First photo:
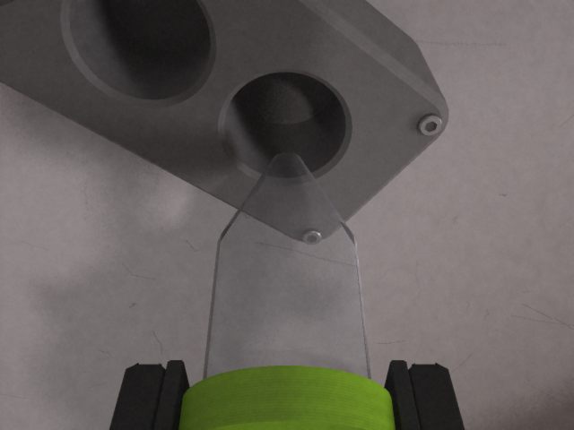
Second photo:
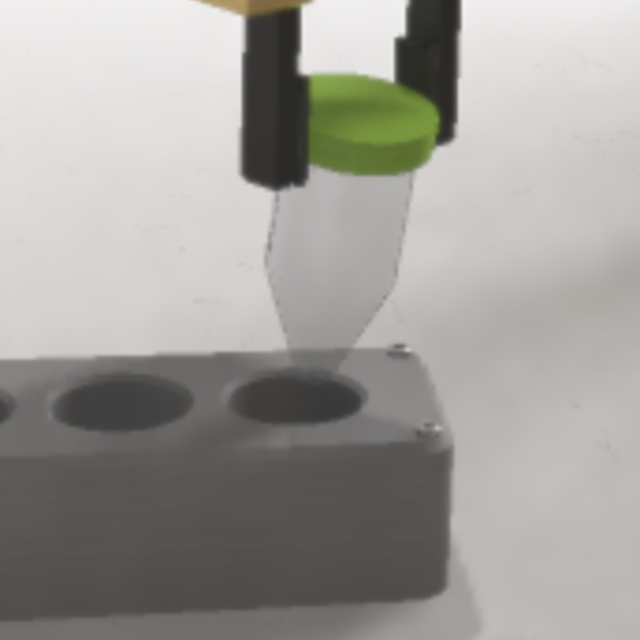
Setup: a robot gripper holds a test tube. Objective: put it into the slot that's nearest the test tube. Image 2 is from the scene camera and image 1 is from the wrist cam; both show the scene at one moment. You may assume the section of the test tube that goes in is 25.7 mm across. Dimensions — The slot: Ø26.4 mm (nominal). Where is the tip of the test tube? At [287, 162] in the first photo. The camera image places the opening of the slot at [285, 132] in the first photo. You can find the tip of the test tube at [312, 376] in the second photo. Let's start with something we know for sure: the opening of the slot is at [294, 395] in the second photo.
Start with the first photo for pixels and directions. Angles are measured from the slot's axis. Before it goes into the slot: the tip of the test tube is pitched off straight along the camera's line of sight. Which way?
Toward the lens
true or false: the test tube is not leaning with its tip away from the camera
true
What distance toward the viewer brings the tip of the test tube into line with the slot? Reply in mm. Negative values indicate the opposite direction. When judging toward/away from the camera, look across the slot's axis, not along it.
+4.4
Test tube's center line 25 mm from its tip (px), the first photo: [287, 260]
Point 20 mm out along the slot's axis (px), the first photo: [284, 189]
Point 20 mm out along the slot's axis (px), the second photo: [297, 298]
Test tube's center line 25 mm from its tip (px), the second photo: [331, 262]
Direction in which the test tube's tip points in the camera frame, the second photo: [-0.18, 0.94, 0.31]
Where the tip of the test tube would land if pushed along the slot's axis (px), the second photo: [311, 401]
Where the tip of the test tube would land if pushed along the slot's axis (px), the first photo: [287, 149]
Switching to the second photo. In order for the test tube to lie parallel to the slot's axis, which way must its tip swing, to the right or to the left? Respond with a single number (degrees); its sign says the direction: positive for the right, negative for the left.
+7
